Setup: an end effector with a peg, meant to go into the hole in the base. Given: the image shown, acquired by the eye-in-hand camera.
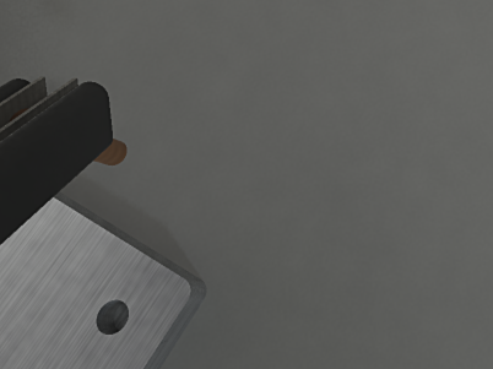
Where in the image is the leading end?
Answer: [114, 153]
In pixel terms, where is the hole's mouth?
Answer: [112, 317]
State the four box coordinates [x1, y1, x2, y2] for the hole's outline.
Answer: [96, 300, 128, 334]
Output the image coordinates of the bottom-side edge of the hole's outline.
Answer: [106, 334]
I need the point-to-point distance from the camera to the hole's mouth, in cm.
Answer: 17.7 cm
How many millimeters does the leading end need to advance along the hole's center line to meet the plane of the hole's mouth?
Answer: 16 mm
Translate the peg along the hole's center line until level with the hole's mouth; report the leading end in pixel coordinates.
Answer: [154, 166]
